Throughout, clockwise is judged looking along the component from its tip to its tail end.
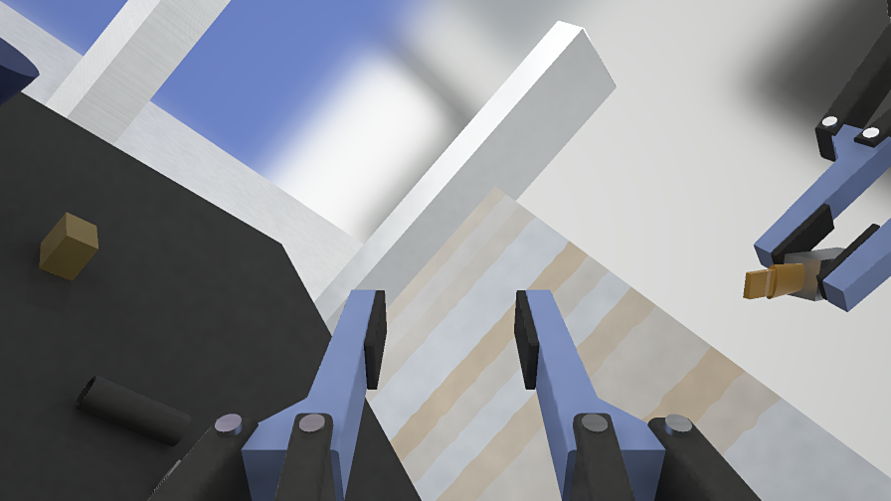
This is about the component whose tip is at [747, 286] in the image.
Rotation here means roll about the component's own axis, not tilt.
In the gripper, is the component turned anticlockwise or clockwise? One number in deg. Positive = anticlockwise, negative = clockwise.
+17
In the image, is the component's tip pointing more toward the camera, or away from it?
toward
